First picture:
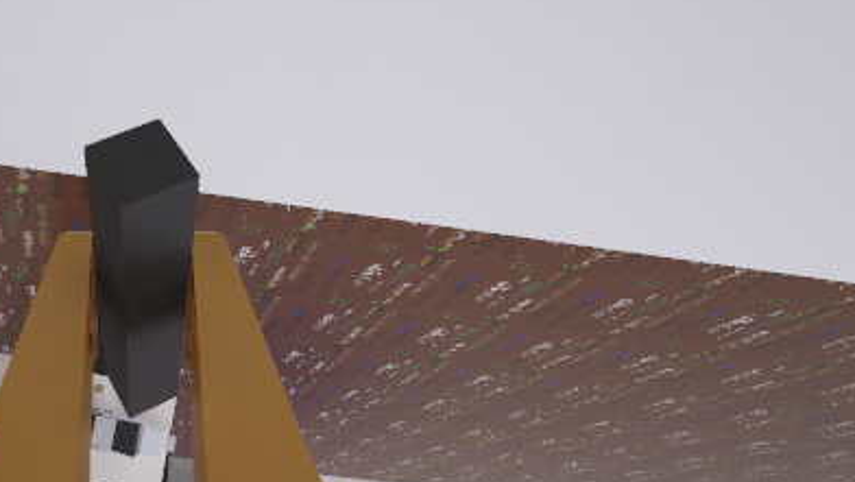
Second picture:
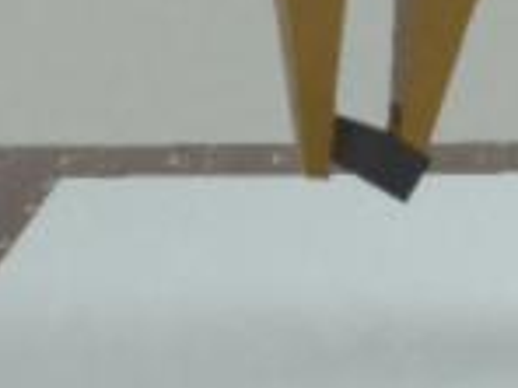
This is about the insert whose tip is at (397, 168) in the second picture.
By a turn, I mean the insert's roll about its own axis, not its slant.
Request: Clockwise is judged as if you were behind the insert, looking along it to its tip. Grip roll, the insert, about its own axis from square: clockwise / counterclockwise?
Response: Counterclockwise
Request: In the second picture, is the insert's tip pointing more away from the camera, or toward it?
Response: Toward
